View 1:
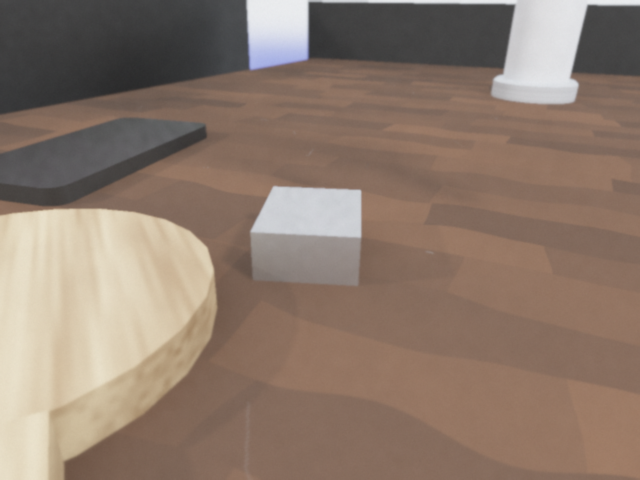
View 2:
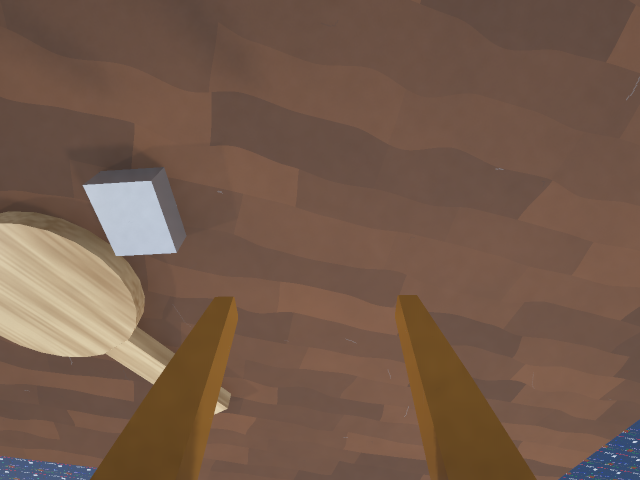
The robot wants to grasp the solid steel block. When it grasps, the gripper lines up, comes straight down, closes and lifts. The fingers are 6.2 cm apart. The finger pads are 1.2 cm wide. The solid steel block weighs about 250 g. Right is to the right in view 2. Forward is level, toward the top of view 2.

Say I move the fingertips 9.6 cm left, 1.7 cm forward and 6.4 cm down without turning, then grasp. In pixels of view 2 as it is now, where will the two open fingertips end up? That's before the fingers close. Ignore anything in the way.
(69, 192) and (190, 191)

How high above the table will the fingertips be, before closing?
2.6 cm

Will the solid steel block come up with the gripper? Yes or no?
No
